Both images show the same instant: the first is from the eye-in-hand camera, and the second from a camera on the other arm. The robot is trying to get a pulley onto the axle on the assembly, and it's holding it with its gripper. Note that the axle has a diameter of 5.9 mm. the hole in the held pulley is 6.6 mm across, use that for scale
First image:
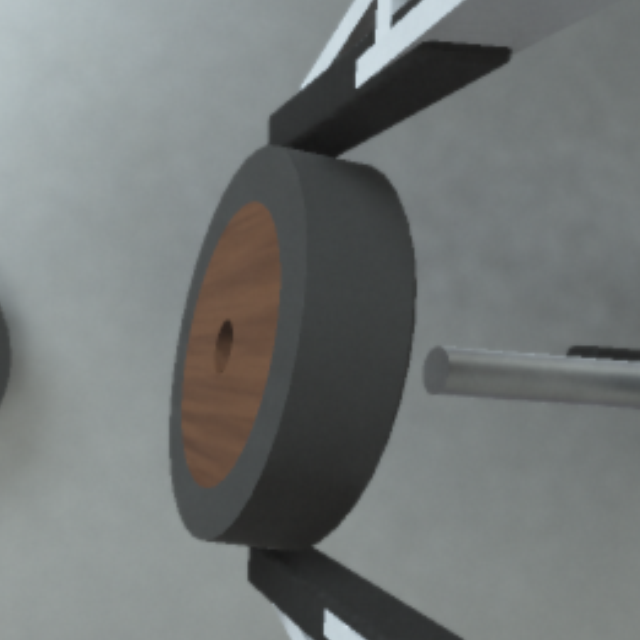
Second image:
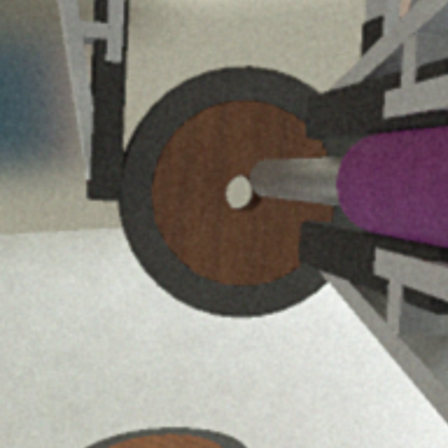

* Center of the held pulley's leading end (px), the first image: (314, 361)
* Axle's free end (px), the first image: (435, 370)
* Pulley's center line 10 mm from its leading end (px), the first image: (236, 349)
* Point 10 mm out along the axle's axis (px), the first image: (358, 365)
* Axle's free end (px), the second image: (267, 178)
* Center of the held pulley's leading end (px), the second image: (244, 193)
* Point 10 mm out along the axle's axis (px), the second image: (251, 177)
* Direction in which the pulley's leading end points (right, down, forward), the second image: [0.07, 0.06, -1.00]
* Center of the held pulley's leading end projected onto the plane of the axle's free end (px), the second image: (266, 196)
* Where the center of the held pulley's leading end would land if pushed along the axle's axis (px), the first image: (422, 369)

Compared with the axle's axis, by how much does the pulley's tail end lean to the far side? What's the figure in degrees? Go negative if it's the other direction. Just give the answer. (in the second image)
5

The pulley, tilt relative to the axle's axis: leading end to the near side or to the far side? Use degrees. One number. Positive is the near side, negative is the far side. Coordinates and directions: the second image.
5

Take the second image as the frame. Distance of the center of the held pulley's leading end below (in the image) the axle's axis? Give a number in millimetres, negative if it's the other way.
3

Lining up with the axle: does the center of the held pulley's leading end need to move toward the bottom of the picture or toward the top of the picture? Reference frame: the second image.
Up
